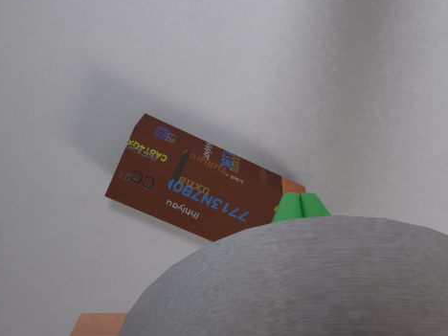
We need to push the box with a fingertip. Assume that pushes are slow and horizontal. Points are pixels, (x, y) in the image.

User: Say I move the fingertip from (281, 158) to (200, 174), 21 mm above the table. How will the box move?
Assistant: It slides, and turns counterclockwise by about 15° (seen from above).
